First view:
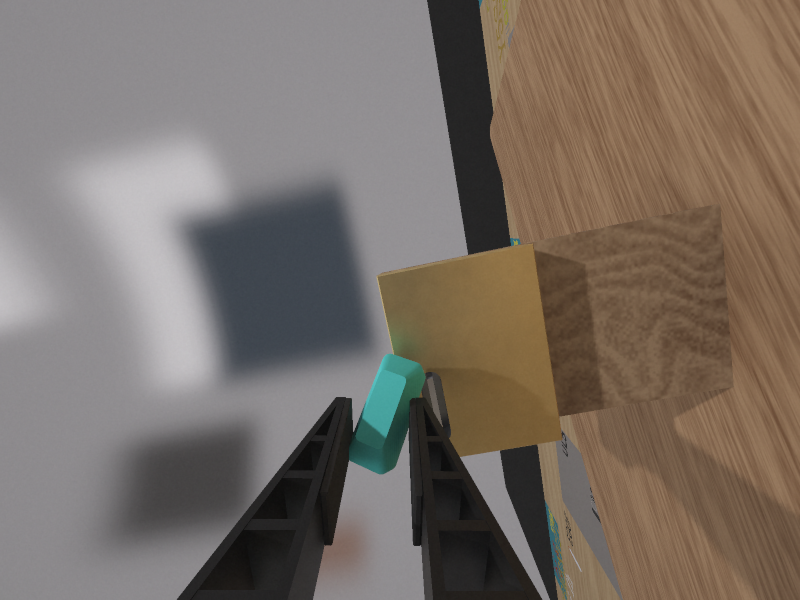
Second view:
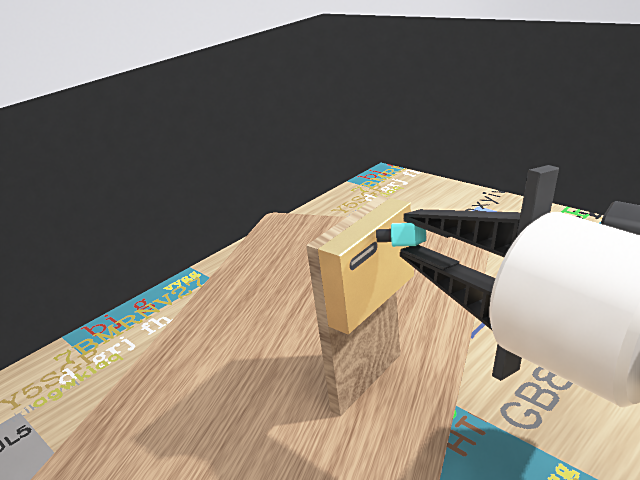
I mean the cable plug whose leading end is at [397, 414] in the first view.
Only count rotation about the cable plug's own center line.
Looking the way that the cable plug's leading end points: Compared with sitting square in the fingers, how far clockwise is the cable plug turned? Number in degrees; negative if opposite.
21
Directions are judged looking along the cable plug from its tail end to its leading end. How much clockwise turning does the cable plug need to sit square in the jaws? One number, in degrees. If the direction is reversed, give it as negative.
-21
